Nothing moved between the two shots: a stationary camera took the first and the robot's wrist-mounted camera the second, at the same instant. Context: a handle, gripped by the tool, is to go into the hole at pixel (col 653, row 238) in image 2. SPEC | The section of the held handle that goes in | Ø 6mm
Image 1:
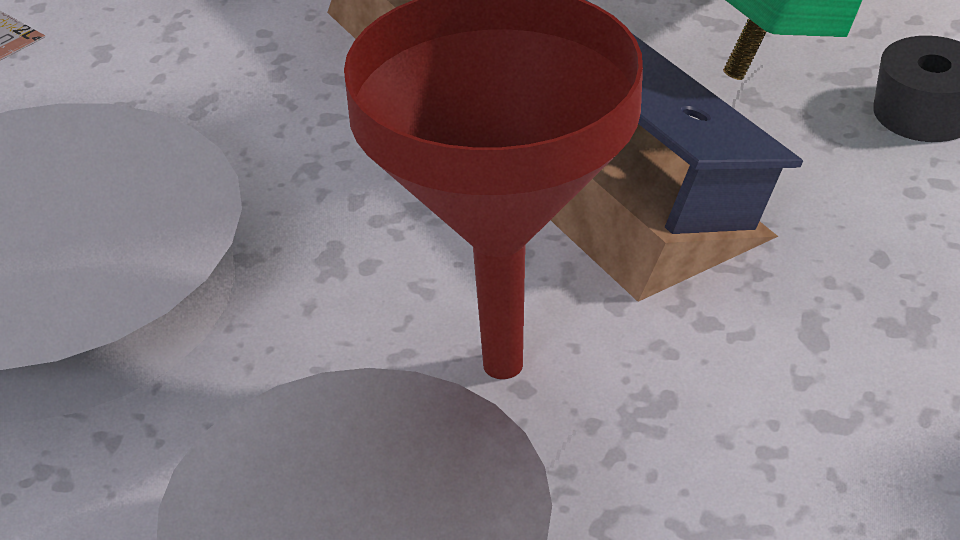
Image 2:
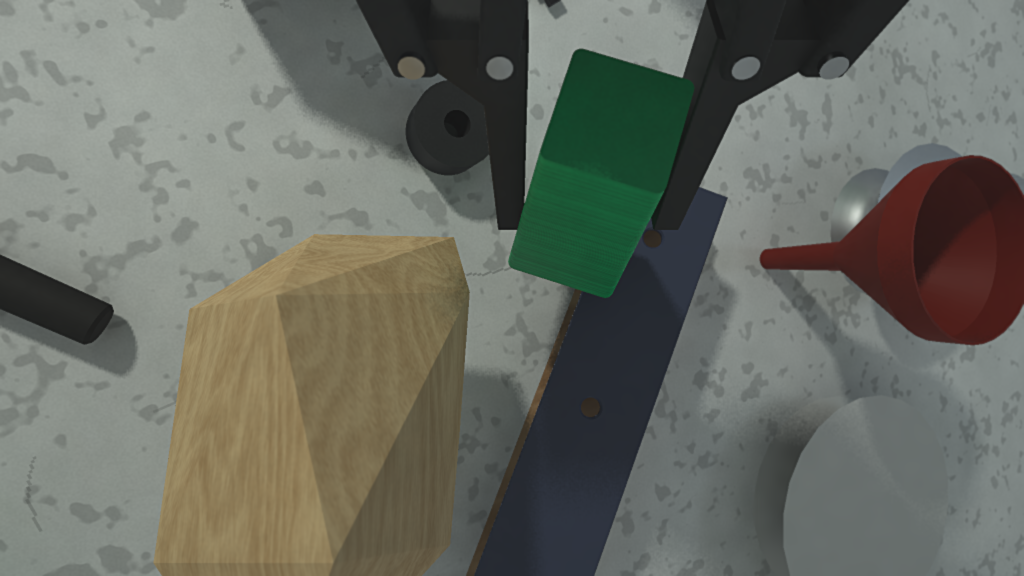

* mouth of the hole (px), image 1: (696, 113)
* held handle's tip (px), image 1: (733, 74)
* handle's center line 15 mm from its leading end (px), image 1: (758, 23)
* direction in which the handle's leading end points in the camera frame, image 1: [-0.34, 0.80, 0.50]
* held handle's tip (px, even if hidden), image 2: (566, 251)
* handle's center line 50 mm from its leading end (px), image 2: (587, 197)
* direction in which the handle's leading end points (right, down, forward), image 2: [-0.01, 0.20, 0.98]
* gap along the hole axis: 3.0 mm
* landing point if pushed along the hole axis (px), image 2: (565, 253)
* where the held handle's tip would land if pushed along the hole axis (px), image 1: (728, 85)
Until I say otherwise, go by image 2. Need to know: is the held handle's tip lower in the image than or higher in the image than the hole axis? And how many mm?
lower, 5.3 mm
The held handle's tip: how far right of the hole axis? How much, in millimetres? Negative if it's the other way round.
-29.7
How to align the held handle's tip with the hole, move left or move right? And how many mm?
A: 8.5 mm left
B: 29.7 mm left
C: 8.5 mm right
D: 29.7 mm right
D
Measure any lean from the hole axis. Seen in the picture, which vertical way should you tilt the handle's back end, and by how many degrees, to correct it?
Down, 4°
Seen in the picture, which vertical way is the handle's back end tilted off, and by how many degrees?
Up, 4°
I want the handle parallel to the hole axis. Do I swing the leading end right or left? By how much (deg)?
right, 1°
